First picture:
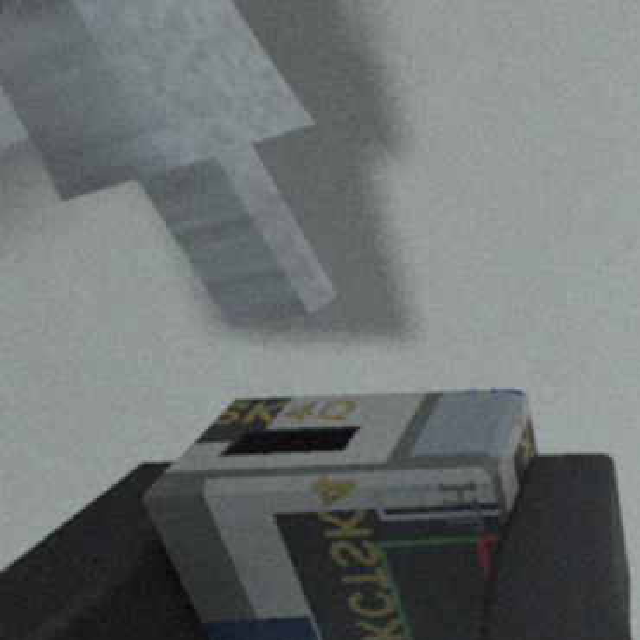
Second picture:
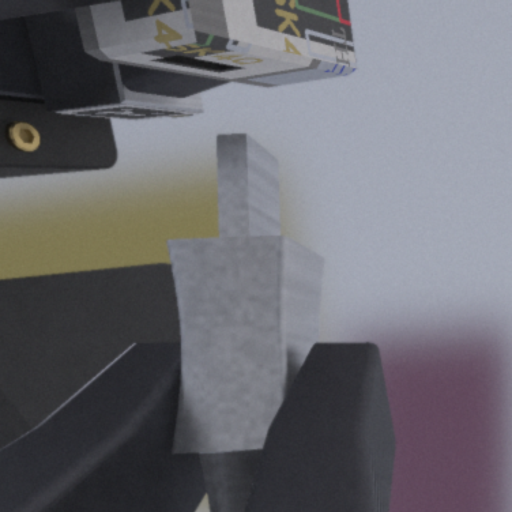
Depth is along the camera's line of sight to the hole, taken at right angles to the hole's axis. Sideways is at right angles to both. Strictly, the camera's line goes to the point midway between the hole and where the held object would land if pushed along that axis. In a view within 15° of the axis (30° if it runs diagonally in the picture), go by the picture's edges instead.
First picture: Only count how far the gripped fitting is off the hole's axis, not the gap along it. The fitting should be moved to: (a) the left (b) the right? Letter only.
a
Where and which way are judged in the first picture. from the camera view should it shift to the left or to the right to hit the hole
to the left
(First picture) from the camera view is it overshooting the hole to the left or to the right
to the right
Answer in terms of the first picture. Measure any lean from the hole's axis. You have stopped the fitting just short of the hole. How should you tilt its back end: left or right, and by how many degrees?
Right, 12°
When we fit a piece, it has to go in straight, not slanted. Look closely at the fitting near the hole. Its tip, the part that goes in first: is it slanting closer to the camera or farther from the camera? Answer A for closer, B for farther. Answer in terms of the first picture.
A
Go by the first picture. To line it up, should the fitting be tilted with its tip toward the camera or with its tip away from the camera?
Tilt it 11° with its tip away from the camera.
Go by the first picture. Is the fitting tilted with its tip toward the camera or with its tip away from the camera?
It's tilted 11° with its tip toward the camera.
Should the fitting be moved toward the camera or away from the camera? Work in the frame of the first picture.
toward the camera
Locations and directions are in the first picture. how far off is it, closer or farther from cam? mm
farther, 3.4 mm
